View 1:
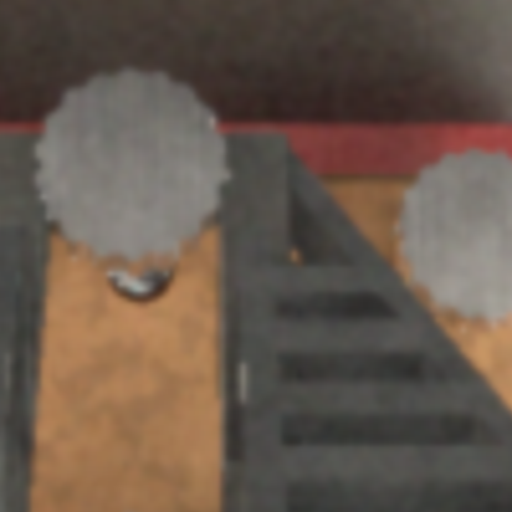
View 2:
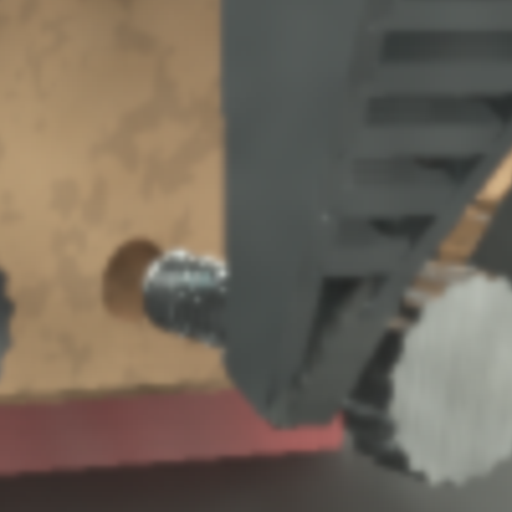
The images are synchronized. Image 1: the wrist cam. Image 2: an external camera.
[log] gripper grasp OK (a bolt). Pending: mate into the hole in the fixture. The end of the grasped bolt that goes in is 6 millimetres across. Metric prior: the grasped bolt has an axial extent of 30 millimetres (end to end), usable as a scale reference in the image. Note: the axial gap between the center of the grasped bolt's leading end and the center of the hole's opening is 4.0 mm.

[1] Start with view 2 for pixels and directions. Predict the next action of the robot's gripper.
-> It's lined up and straight, so push it straight in.
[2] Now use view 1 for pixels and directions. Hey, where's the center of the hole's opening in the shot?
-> (141, 268)
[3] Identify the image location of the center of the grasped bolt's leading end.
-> (140, 258)
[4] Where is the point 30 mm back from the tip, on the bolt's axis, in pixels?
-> (130, 162)
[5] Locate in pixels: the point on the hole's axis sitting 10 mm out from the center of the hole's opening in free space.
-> (138, 240)
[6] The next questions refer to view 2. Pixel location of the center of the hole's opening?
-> (134, 280)
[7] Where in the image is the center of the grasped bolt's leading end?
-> (171, 290)
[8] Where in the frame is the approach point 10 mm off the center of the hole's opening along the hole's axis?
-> (228, 308)
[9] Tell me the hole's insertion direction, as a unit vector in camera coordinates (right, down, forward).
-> [-0.61, -0.25, 0.75]
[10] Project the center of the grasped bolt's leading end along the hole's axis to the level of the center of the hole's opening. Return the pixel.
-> (134, 279)
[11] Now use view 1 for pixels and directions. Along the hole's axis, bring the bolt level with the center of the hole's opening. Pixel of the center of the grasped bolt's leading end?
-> (141, 269)
